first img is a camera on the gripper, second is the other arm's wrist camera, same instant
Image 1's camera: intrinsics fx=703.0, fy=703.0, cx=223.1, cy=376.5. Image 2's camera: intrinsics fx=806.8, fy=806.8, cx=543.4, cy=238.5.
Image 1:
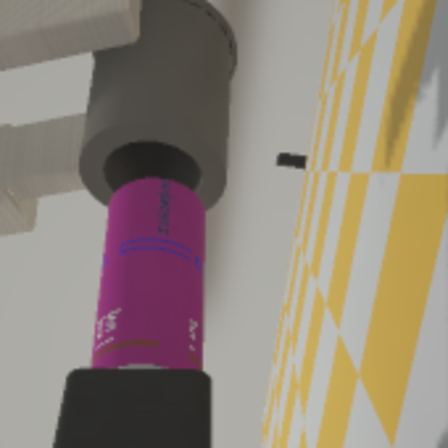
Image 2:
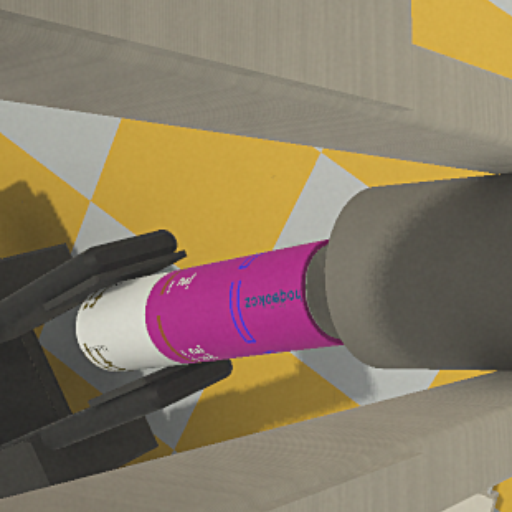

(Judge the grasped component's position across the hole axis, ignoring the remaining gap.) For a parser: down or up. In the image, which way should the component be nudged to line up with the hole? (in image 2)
up

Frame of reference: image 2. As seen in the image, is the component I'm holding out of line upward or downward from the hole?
downward

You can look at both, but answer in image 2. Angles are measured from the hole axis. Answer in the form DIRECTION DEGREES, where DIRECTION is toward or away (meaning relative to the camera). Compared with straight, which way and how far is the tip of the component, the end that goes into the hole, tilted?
toward 3

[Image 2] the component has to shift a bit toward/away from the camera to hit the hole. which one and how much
toward, 3 mm

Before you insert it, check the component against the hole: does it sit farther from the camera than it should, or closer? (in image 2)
Farther

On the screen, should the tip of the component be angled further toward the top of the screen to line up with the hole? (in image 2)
No
